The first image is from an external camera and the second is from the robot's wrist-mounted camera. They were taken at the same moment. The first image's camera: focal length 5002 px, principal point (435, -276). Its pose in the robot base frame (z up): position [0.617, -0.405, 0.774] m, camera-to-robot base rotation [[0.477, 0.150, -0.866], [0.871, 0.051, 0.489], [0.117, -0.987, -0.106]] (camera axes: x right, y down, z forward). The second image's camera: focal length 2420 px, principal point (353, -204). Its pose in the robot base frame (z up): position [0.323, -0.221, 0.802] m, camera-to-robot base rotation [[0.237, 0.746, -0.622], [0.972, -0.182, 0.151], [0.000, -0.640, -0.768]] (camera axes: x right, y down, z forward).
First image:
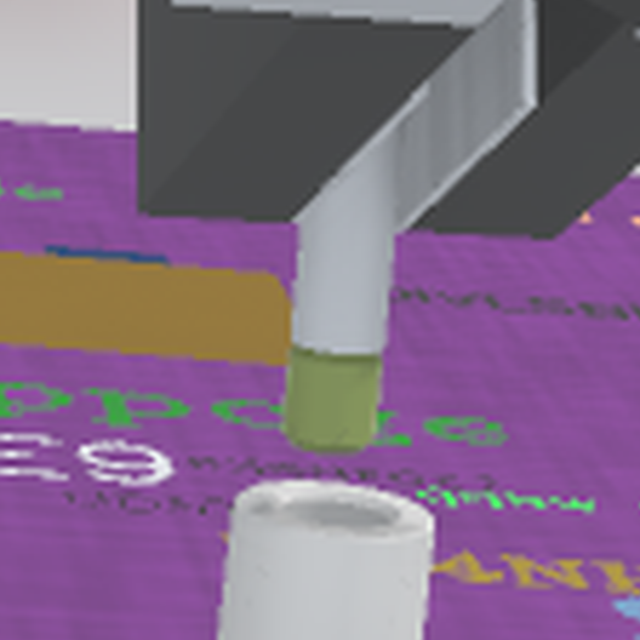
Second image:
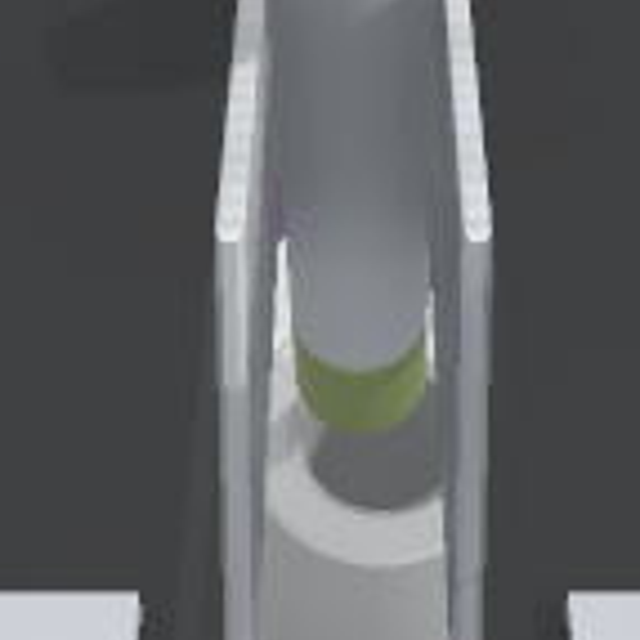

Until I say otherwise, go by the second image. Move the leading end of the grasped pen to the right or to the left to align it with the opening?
Right
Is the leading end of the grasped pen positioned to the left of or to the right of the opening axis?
Left
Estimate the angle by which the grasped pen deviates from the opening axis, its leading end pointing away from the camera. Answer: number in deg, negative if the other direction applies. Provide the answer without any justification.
-1
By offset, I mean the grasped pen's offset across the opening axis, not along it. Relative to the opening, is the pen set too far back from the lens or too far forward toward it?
Too far back from the lens, 1 mm.
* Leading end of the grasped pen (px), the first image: (326, 446)
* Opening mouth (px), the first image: (335, 508)
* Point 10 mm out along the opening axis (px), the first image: (349, 392)
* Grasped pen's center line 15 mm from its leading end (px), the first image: (344, 270)
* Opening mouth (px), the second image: (380, 429)
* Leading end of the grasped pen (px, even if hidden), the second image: (361, 379)
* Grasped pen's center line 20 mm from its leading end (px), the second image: (356, 205)
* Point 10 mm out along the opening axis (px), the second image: (381, 353)
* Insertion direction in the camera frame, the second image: [0.00, 0.64, 0.77]
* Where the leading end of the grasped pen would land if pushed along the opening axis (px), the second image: (361, 417)
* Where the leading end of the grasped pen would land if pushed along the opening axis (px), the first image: (319, 504)
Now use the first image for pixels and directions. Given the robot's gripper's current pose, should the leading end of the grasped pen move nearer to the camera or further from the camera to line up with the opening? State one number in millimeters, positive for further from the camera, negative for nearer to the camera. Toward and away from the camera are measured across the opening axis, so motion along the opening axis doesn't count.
0
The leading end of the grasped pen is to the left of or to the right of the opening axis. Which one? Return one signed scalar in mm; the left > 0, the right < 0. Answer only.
1
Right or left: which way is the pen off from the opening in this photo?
It's off to the left.
